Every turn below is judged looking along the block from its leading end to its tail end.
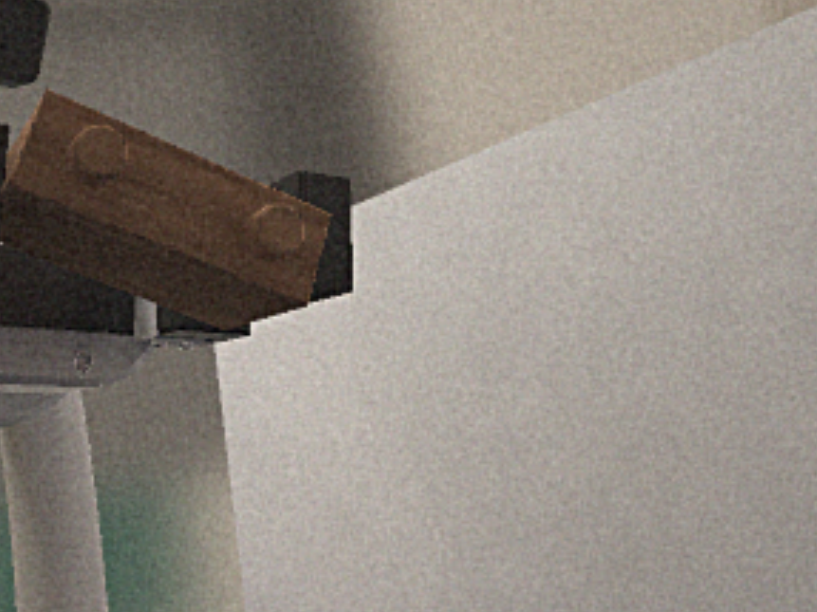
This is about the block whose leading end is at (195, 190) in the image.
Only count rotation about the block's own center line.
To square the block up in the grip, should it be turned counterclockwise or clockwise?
counterclockwise
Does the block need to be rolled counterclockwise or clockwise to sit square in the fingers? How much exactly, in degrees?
counterclockwise, 16°
